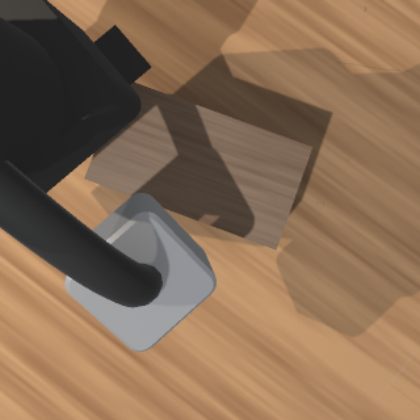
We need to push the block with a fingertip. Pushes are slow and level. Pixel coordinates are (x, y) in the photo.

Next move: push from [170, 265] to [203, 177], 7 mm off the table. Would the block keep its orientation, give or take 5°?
Yes
